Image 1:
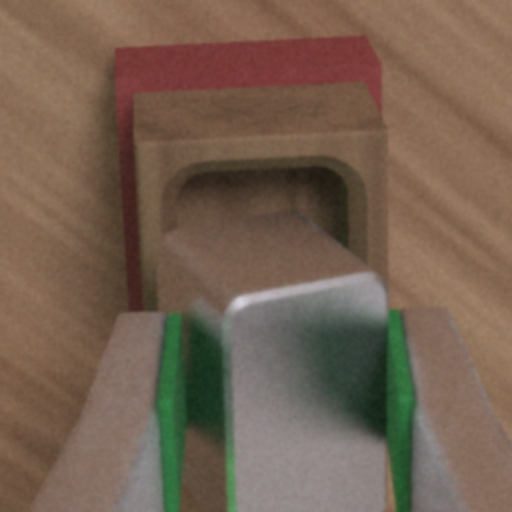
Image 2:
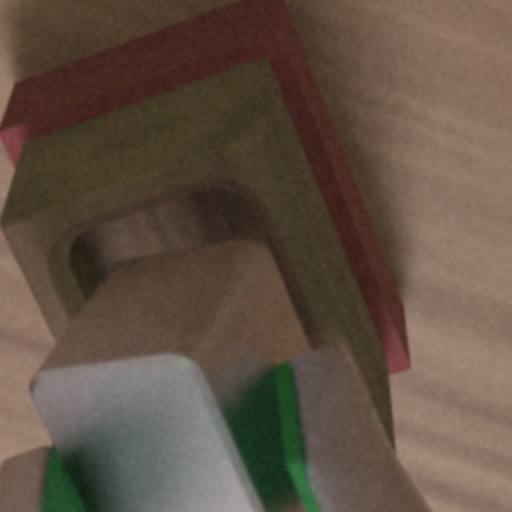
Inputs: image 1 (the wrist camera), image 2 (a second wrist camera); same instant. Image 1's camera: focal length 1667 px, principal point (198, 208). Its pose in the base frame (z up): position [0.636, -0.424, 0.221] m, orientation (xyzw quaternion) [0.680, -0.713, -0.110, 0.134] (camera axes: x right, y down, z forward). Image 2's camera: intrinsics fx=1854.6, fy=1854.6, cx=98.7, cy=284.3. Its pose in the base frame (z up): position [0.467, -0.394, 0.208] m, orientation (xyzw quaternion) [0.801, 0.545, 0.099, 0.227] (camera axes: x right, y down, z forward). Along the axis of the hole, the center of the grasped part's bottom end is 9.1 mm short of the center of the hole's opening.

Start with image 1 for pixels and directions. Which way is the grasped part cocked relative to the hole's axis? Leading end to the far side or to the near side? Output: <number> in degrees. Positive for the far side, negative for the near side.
-4
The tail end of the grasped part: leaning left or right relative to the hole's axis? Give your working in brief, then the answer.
Leading end at (234, 339)
20 mm back along its center line: (306, 413)
If it were straight, that would be at (246, 418)
The difference has a component of 59.5 px right
At about 9.6 px/mm, that's 59.5 / 9.6 = 6.2 mm
Its tail end leans asin(6.2 / 20) = 18° that way, so its leading end points left
=> right
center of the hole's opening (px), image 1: (266, 300)
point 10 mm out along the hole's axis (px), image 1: (273, 334)
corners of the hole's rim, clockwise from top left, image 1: (175, 178), (350, 169), (352, 415), (186, 424)
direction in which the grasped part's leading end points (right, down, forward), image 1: [-0.35, -0.32, 0.88]
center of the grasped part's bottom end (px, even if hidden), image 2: (236, 371)
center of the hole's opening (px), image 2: (201, 344)
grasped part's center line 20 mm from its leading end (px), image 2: (167, 491)
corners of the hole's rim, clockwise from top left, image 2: (55, 248), (238, 186), (343, 436), (168, 488)
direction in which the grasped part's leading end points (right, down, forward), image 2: [0.38, -0.53, 0.76]
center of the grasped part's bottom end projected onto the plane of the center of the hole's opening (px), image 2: (238, 326)
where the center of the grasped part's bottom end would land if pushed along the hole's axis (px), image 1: (230, 307)
